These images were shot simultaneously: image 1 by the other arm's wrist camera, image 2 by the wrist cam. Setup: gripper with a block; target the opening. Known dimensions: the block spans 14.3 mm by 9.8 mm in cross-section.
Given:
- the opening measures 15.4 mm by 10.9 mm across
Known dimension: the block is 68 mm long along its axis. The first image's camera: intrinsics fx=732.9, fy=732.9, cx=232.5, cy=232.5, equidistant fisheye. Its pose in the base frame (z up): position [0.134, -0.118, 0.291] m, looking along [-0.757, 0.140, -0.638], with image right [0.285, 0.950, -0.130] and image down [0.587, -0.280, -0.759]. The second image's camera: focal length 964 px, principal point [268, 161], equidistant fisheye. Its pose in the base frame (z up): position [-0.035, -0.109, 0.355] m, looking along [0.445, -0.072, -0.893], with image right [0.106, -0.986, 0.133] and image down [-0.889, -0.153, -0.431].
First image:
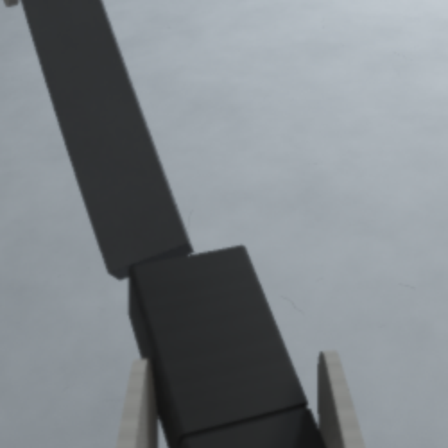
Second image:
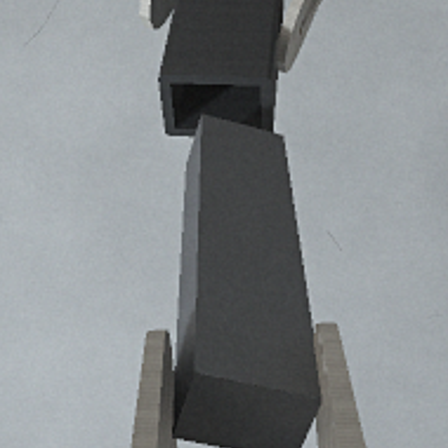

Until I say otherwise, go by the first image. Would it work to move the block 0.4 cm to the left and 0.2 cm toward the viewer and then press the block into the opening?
Not yet. That move goes the wrong way. Tilt the block's back end 21.6° away from the viewer, pivoting on its tip. Roll it 18.0° anticlockwise, as seen from its back end. Shift the block 0.4 cm to the right and 0.2 cm toward the viewer. Then push it straight in.
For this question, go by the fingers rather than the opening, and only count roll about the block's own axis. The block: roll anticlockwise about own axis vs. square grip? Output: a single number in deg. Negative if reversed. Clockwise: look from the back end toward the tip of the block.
-18.6
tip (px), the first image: [152, 262]
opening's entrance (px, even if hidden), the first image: [185, 281]
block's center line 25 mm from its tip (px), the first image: [107, 133]
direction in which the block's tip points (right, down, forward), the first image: [0.35, 0.91, -0.20]
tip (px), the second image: [234, 149]
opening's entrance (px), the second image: [216, 107]
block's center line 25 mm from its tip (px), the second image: [237, 223]
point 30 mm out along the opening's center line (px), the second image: [196, 244]
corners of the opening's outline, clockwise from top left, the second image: [169, 83], [260, 85], [261, 131], [175, 128]
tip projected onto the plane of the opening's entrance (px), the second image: [238, 121]
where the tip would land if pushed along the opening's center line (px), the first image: [163, 295]
